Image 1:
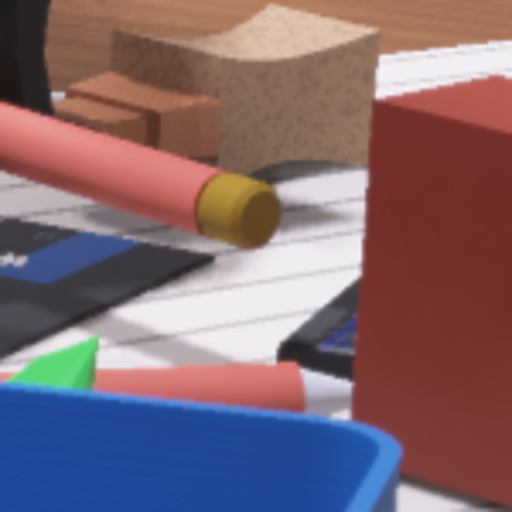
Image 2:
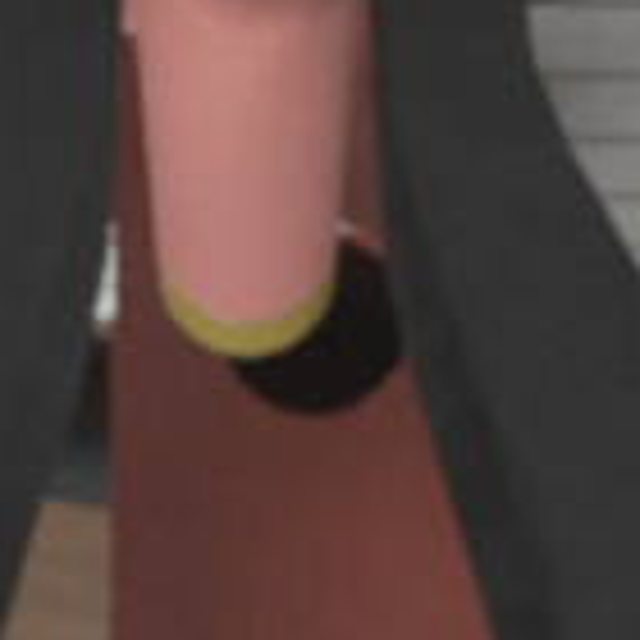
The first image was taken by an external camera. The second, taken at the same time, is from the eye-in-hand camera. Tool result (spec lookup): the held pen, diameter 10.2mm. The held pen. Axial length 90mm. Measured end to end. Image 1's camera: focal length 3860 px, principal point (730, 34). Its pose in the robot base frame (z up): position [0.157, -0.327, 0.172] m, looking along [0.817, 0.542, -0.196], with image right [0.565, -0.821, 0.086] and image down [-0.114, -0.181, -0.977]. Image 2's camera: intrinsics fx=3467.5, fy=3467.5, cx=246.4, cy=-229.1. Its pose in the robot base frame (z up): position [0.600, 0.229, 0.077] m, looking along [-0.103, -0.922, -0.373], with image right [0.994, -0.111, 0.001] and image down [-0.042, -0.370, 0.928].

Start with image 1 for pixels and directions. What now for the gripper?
Swing the held pen's rear end 6° to the near side, pivoting on its leading end. Shift the held pen 3.2 mm toward the bottom of the picture and 2.4 mm to the far side. Then push it straight in.
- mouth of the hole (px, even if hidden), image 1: (417, 284)
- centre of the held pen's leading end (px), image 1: (260, 218)
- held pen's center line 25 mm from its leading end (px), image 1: (148, 183)
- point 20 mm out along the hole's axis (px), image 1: (311, 254)
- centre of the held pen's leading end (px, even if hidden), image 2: (246, 271)
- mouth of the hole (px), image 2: (313, 318)
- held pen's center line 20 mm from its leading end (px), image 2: (246, 177)
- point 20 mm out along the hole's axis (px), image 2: (283, 245)
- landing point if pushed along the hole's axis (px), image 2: (295, 375)
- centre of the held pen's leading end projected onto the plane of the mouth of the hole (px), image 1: (414, 260)
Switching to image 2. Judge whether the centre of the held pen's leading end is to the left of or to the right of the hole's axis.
left
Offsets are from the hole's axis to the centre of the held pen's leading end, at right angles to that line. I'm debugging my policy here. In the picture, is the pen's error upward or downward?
Downward
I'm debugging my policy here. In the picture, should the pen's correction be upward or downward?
Upward
